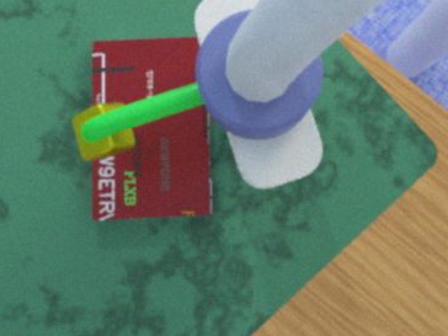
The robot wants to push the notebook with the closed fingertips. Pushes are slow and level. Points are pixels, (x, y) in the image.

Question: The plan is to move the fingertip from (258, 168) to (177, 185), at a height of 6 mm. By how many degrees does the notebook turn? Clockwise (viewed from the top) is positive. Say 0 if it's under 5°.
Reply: 18
